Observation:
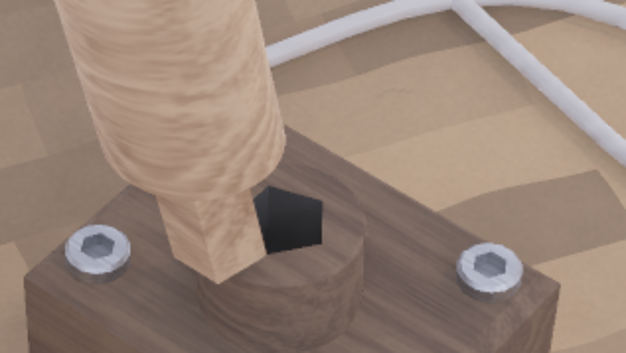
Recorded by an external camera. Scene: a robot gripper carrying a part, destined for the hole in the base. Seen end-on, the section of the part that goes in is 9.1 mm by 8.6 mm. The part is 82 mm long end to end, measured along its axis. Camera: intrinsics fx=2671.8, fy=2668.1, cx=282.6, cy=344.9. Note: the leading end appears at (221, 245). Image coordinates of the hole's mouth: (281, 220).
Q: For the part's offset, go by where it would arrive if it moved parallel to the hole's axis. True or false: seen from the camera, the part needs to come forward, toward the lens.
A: False

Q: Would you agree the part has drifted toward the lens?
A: Yes

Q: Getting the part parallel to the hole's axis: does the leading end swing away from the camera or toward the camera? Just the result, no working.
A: toward

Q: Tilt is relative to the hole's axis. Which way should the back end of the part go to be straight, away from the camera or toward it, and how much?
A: Away from the camera, 6 degrees.

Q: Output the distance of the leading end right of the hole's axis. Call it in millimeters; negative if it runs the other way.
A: -5.8

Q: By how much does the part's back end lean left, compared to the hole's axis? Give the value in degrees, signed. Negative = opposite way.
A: 9

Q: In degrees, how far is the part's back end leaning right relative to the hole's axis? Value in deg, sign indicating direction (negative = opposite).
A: -9

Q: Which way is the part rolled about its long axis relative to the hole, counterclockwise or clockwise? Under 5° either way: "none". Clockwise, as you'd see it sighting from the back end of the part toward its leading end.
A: counterclockwise

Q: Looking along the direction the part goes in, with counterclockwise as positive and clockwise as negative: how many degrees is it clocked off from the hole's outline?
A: 16°

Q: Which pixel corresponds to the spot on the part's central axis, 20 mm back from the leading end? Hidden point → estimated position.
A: (187, 119)

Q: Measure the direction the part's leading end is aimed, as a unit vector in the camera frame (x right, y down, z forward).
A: [0.14, 0.55, 0.82]

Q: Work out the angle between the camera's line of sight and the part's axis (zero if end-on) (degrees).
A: 37

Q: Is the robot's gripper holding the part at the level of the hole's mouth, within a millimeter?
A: yes

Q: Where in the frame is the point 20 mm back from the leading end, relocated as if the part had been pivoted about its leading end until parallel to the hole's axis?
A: (223, 100)

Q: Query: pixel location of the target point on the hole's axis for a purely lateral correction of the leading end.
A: (282, 213)
